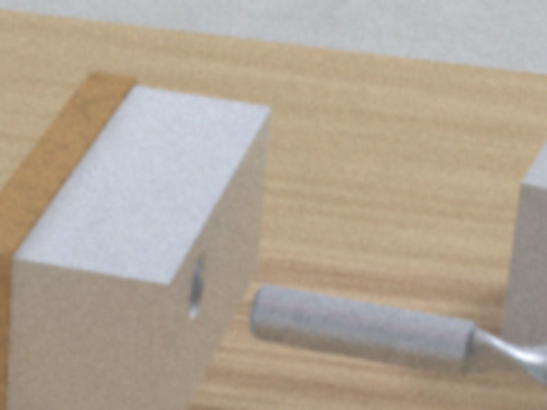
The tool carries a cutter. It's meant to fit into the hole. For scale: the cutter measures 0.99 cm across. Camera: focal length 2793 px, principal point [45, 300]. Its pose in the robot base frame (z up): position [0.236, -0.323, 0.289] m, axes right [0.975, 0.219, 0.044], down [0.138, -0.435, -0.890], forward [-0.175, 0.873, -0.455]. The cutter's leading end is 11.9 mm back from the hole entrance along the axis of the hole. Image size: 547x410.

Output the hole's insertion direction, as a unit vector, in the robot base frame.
[-1.00, 0.07, 0.00]

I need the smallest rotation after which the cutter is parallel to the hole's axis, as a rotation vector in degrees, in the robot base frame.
[0, 0, 1]

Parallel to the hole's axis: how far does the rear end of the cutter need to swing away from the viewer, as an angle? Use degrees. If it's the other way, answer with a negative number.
1

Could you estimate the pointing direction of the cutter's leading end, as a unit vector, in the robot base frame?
[-1.00, 0.09, 0.00]

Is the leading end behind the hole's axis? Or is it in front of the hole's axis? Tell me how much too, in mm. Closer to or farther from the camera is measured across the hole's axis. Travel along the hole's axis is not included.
Unclear from this view: probably between 10.0 mm in front and 1.0 mm behind. I'd look again from closer, or from another side.

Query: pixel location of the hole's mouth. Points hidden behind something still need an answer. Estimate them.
[198, 284]

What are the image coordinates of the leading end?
[254, 310]

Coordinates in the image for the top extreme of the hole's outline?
[203, 254]

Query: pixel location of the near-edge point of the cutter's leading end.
[250, 310]

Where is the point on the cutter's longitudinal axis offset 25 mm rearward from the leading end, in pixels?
[394, 336]

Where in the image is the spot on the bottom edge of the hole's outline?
[193, 313]

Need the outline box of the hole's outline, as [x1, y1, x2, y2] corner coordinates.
[190, 254, 205, 313]

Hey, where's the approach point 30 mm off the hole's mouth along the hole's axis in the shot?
[363, 312]

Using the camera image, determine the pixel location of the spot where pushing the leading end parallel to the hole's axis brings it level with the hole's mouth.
[188, 299]

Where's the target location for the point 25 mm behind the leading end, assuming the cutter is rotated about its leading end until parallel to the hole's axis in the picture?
[395, 335]
